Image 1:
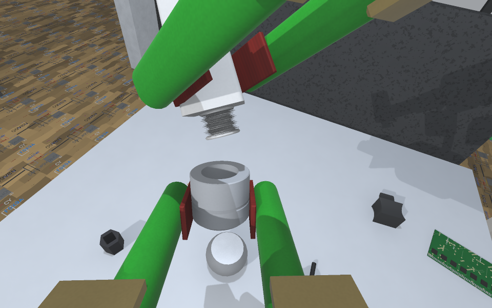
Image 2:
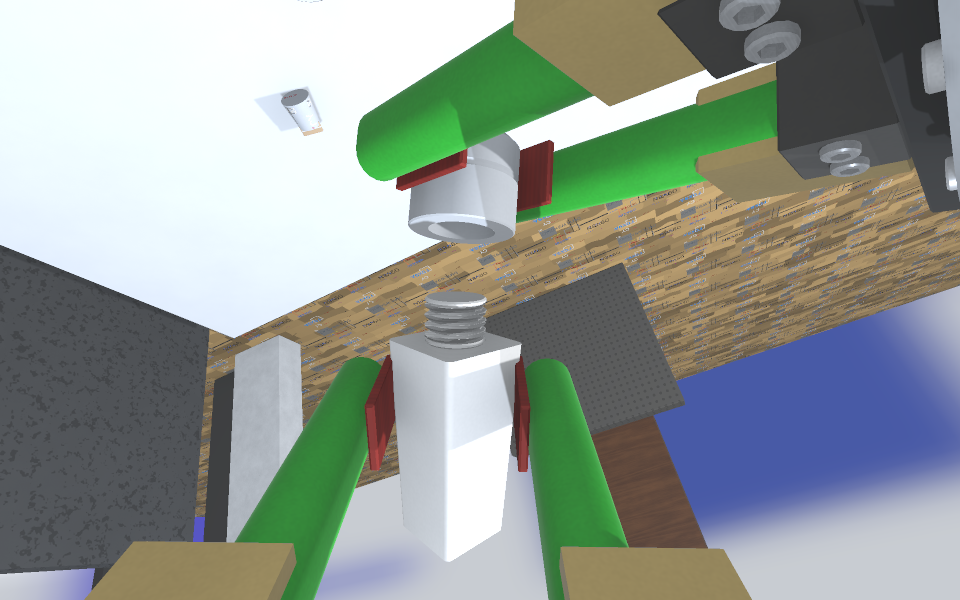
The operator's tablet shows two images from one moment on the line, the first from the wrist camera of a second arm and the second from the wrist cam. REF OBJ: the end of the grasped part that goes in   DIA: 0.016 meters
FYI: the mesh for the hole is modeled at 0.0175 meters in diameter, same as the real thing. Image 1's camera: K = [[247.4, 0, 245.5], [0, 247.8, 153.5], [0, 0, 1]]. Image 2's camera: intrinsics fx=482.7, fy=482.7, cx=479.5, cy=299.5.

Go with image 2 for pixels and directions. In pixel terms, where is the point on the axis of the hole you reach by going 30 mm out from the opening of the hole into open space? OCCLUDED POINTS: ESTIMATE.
[452, 346]

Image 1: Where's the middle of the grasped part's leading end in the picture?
[223, 135]

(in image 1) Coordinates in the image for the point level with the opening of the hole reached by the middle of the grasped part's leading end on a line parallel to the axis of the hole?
[224, 172]

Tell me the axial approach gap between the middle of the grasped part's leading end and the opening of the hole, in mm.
17.6 mm

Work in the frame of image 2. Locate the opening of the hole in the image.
[461, 231]

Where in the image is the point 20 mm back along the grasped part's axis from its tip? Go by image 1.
[211, 90]

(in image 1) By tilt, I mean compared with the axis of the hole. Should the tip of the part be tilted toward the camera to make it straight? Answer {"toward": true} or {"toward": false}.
{"toward": false}

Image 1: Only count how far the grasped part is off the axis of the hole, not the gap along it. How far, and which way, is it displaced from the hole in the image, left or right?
1.9 mm right

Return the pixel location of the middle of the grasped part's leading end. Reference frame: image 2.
[455, 296]

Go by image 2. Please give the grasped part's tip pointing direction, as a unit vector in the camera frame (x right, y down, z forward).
[0.03, -0.98, -0.19]

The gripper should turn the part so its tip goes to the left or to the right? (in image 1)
So the tip goes to the left.

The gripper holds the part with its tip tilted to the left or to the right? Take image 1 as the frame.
The tip is tilted to the right.

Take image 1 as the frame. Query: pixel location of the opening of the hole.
[220, 171]

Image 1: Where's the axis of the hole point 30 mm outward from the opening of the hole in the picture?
[218, 106]

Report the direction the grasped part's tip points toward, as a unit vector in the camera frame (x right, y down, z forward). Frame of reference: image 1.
[0.24, 0.96, 0.14]

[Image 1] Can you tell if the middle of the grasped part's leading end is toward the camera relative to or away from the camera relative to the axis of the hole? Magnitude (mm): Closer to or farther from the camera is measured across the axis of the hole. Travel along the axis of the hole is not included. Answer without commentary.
toward, 2.2 mm

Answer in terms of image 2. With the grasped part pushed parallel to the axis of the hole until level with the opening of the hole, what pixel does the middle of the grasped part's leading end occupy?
[461, 228]

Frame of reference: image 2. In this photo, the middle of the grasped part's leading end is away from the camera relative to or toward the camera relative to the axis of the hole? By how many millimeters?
toward, 2.9 mm

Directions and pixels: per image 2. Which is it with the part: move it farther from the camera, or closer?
Move it farther from the camera, 2.9 mm.
